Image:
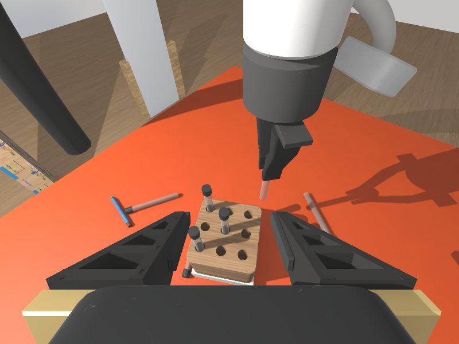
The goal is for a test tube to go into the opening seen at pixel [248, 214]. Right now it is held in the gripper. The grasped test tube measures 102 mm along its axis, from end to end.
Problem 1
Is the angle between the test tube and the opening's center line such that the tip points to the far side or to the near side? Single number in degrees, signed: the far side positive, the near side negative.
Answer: 3

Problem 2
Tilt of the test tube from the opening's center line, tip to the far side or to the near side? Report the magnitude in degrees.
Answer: Far side, 3 deg

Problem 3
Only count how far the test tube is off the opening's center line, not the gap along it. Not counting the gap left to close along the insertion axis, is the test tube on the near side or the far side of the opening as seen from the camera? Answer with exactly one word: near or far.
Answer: far

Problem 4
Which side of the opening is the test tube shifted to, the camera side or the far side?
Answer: The far side, 31 mm.

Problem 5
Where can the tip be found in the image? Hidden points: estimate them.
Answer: (262, 198)

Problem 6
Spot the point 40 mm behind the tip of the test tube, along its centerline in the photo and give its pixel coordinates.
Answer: (265, 184)

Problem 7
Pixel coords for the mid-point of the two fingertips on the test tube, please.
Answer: (268, 172)

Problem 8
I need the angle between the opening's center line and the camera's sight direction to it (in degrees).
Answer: 26 deg

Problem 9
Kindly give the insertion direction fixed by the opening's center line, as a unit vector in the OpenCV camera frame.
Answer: [0.02, 0.60, 0.80]

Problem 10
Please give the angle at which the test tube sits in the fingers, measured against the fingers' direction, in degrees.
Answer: 3 deg

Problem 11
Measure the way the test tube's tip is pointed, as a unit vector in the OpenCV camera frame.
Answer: [0.03, 0.56, 0.83]

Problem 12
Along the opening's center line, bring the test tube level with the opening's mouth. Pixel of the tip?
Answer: (262, 198)

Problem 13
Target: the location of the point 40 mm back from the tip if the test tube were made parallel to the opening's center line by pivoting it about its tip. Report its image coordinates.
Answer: (265, 183)
